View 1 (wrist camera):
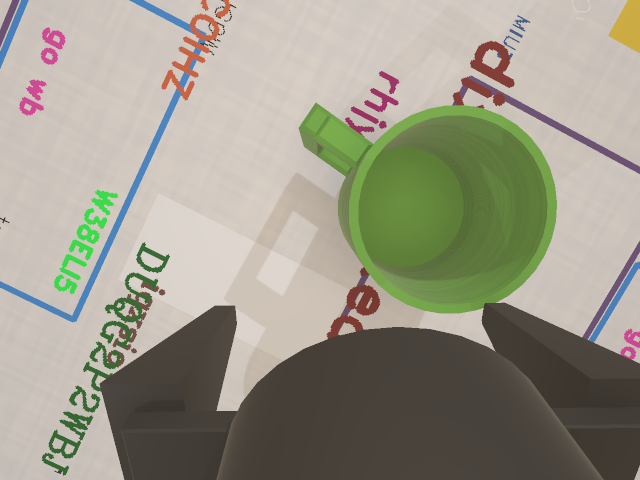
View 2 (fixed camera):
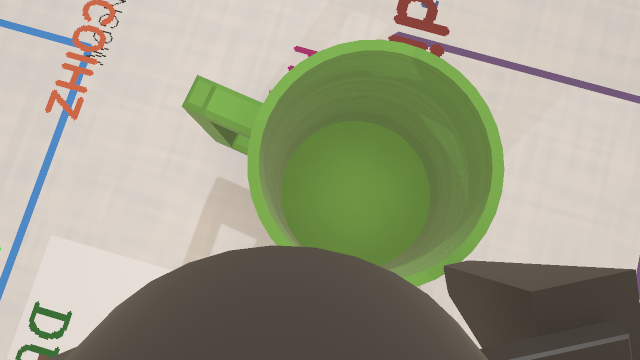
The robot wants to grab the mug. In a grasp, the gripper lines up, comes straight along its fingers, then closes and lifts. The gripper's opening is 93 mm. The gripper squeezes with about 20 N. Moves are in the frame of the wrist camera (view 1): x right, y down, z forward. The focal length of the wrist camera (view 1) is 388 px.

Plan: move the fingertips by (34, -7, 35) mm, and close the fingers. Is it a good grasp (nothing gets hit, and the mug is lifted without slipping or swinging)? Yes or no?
No

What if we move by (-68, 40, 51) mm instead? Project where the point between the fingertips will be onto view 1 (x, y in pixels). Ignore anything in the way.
(214, 374)

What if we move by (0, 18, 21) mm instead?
(354, 345)

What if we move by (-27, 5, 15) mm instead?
(291, 319)

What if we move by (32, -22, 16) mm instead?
(432, 253)
